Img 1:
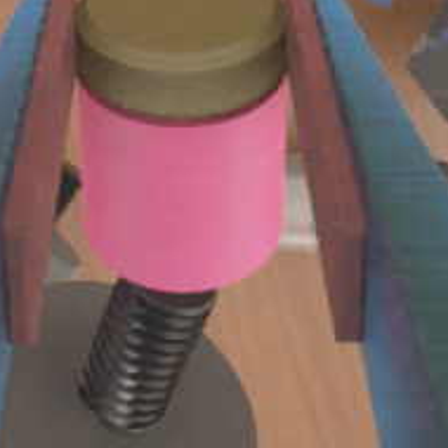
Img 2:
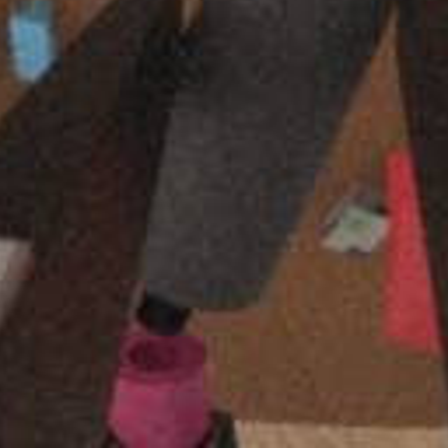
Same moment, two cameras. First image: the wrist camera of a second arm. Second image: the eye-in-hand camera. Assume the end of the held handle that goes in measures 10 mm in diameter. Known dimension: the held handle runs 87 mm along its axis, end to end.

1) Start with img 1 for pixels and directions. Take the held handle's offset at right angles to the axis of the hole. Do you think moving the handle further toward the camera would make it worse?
No
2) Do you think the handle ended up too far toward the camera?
No
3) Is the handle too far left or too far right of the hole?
left
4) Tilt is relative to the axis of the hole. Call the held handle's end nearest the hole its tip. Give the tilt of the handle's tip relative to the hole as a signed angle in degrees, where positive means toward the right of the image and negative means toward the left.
+20.6°
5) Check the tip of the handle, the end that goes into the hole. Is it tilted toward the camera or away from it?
Away from it
